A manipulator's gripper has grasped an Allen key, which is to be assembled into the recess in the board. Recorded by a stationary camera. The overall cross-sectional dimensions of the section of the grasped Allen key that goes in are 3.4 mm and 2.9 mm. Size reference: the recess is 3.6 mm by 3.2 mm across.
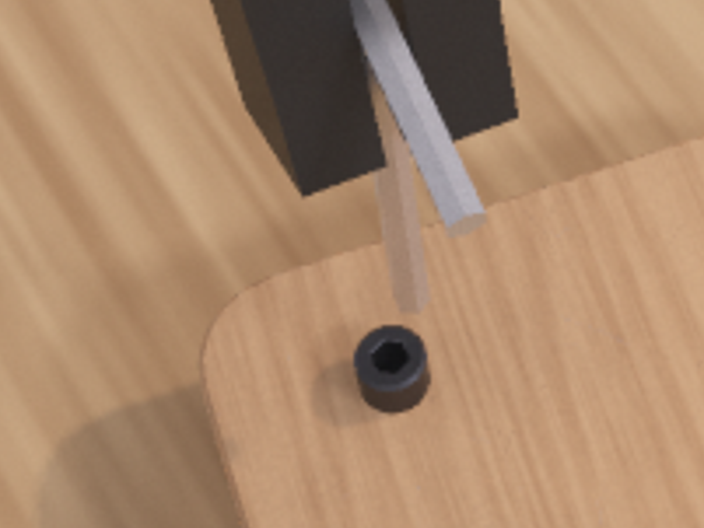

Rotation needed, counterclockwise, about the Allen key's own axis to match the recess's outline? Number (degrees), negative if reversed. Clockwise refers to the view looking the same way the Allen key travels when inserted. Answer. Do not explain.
-5
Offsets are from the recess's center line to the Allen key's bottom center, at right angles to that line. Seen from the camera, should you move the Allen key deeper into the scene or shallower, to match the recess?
Deeper
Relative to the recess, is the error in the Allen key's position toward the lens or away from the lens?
Toward the lens
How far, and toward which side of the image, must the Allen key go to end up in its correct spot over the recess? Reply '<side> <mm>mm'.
left 2.9mm
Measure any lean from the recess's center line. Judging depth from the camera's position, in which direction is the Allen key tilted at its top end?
Toward the camera's position
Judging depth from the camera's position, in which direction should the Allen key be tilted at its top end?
Away from the camera's position
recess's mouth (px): [389, 355]
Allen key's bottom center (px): [411, 298]
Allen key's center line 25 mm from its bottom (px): [393, 180]
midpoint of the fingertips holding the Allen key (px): [381, 122]
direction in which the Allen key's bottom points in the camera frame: [0.02, 0.55, 0.83]
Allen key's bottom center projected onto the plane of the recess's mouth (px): [423, 369]
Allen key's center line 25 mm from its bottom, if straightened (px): [387, 156]
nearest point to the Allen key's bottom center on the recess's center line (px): [376, 284]
